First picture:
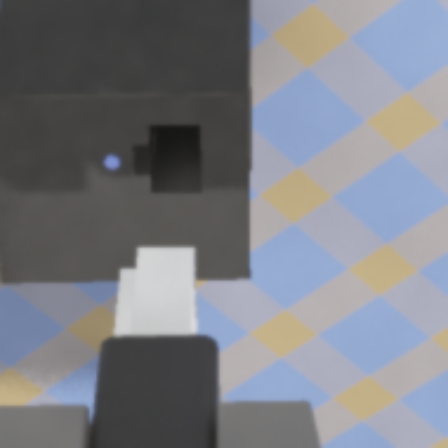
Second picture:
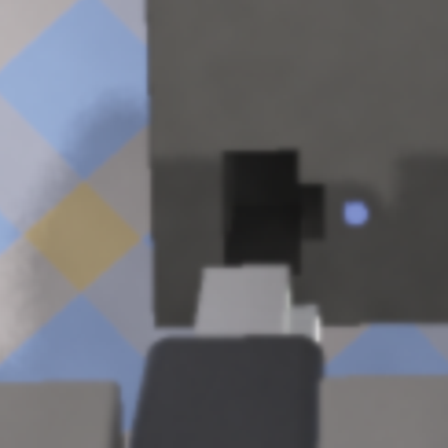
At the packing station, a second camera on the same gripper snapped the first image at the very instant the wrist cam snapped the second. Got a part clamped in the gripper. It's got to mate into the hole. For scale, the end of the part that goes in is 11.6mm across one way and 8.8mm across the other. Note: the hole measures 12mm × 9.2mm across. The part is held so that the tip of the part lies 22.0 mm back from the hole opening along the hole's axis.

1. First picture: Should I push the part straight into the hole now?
Yes. It's lined up and straight, so guide it straight in.
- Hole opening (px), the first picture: (175, 159)
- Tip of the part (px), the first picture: (168, 281)
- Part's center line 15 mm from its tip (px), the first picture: (161, 383)
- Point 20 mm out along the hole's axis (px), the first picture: (168, 269)
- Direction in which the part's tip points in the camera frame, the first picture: [-0.02, -0.49, 0.87]
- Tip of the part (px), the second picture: (248, 335)
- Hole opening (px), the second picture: (261, 213)
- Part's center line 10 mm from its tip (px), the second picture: (241, 401)
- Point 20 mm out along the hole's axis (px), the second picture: (249, 322)
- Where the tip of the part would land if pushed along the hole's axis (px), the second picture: (261, 214)
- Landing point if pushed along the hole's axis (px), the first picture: (175, 159)
